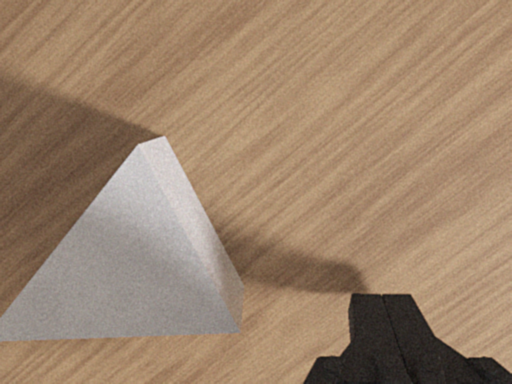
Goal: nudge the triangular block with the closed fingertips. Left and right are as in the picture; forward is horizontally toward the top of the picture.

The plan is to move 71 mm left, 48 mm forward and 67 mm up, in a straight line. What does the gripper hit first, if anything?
Nothing

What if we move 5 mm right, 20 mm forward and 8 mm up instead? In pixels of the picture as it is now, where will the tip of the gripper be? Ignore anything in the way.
(408, 254)

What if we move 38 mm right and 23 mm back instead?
(487, 365)

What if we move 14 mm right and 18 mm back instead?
(416, 352)
